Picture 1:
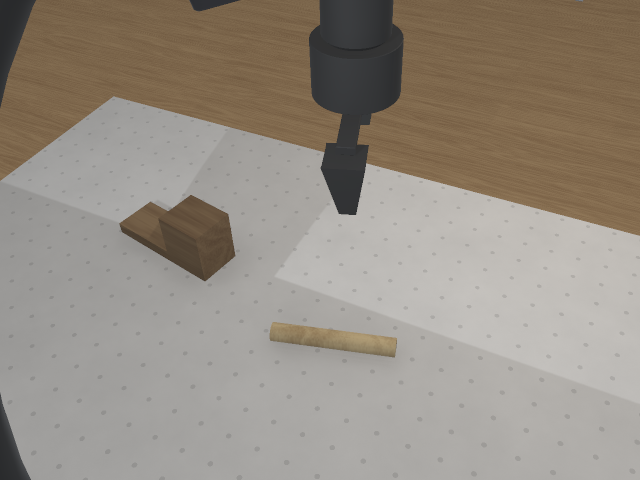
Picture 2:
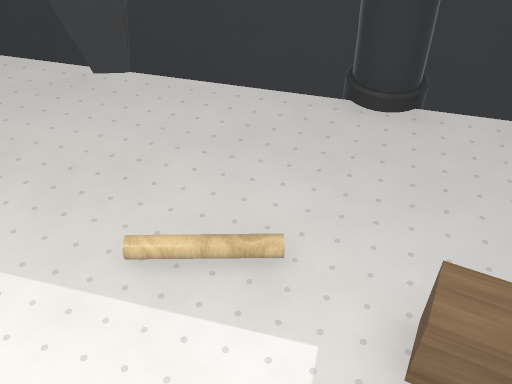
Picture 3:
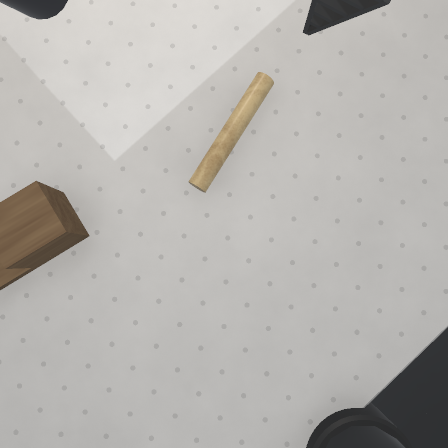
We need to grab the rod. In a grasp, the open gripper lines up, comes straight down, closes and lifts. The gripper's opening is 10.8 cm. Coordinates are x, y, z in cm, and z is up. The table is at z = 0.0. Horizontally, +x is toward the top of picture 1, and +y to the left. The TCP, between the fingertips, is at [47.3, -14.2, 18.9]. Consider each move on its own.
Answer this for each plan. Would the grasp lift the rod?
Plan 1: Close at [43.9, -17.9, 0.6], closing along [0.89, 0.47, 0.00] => No
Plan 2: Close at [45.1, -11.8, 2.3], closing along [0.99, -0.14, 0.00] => No
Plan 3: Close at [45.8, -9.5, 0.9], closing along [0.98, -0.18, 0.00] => Yes
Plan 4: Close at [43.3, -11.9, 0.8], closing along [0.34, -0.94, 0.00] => No
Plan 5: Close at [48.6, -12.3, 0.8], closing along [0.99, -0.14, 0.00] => Yes
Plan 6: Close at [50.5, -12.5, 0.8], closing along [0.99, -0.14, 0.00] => No
